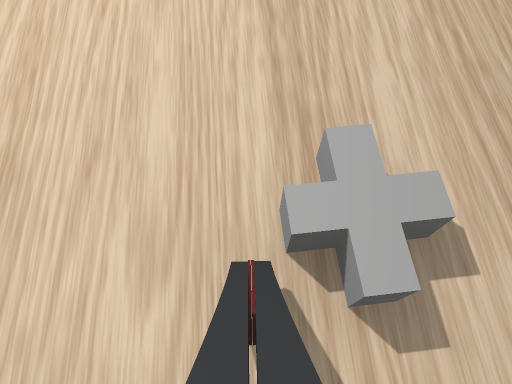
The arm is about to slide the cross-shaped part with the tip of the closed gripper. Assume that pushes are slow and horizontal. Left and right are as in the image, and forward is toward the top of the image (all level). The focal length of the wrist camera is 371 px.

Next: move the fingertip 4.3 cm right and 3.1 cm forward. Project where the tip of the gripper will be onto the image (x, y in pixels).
[346, 204]

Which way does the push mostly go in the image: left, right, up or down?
right

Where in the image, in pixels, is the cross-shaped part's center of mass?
[359, 213]

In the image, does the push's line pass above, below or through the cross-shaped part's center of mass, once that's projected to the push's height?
Above it

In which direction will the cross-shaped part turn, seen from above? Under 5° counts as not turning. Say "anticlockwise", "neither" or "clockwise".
clockwise

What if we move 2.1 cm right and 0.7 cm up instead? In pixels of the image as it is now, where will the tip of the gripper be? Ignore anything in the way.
[303, 269]

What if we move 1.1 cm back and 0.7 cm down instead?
[251, 304]

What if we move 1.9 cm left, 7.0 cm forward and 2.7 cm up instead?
[206, 95]

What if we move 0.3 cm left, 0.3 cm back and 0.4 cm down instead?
[244, 283]
